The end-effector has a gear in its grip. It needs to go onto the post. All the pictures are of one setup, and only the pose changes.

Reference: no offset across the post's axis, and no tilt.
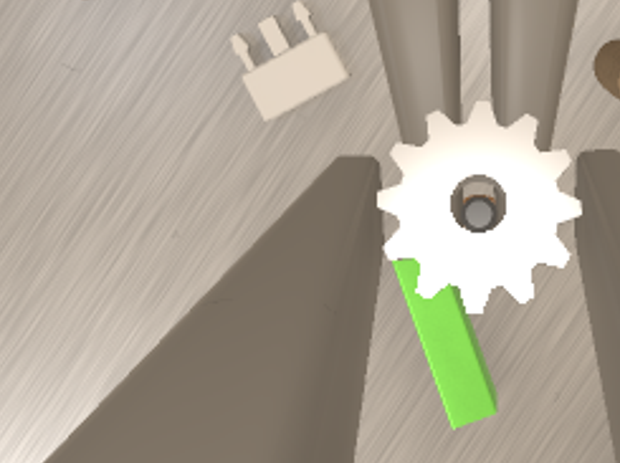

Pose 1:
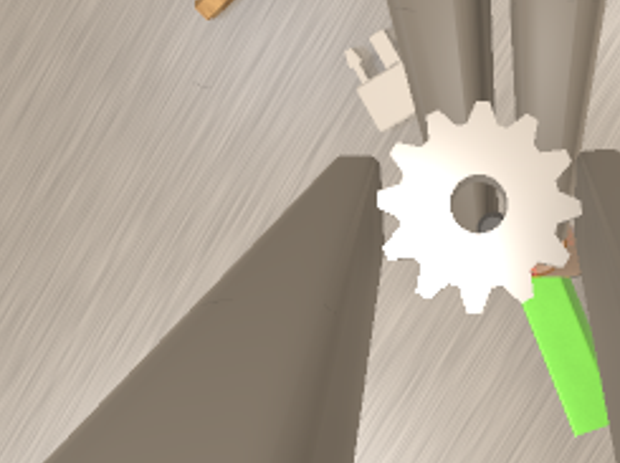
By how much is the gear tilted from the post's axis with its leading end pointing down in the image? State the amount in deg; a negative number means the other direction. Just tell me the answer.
0
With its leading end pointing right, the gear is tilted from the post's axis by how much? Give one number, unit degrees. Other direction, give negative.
-9
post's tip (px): [493, 230]
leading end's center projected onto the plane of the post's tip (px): [494, 215]

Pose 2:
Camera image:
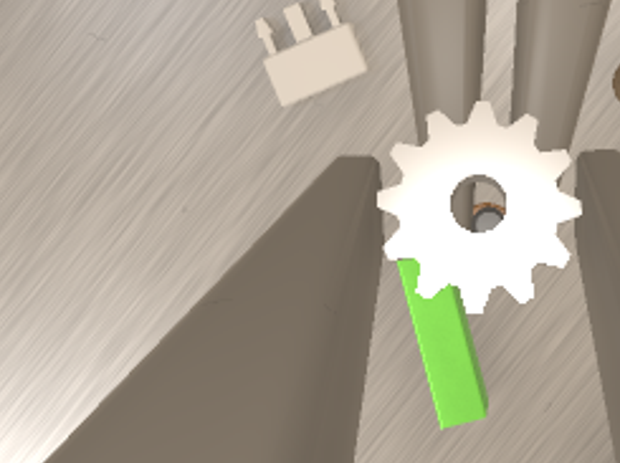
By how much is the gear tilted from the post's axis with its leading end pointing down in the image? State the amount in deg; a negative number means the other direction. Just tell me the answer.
0
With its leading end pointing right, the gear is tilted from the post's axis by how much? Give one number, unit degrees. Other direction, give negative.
0
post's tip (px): [489, 225]
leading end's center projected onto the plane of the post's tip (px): [478, 214]

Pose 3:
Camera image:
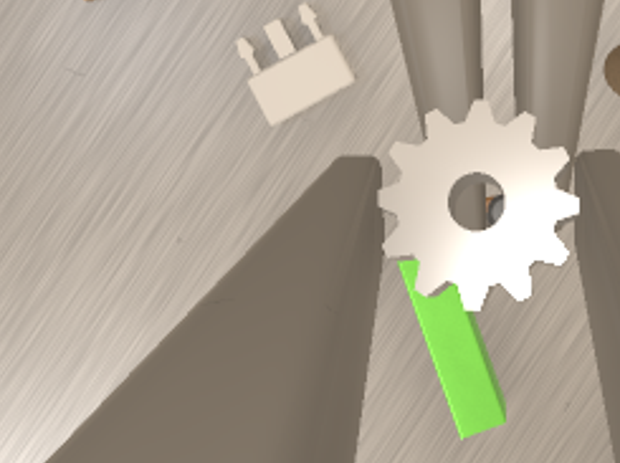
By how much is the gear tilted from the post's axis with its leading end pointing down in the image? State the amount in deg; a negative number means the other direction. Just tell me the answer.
1
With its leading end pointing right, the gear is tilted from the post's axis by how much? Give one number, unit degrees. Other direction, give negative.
4
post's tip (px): [505, 212]
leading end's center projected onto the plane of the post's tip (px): [481, 212]

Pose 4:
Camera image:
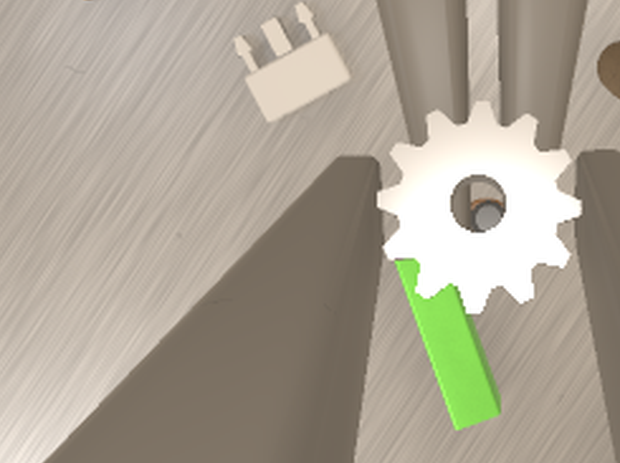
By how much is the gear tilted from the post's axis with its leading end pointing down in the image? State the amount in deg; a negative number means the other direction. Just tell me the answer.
0
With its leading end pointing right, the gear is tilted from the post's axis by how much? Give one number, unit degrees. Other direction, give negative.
0
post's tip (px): [488, 218]
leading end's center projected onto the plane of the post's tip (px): [478, 214]

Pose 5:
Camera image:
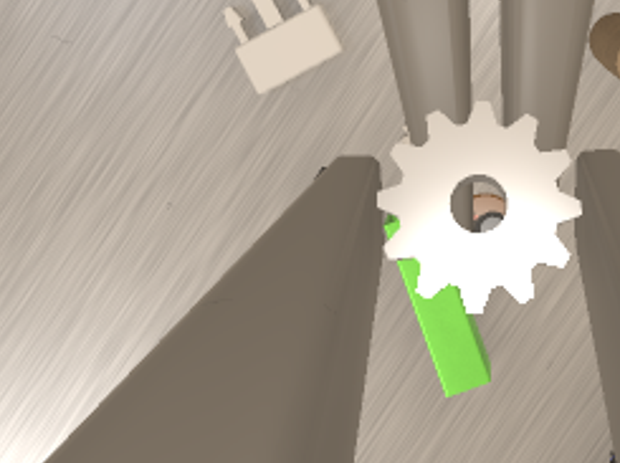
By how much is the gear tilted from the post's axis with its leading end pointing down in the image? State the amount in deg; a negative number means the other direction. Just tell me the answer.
3
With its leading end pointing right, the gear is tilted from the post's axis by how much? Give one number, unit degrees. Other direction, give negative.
1
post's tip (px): [493, 230]
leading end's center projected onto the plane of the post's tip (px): [477, 210]
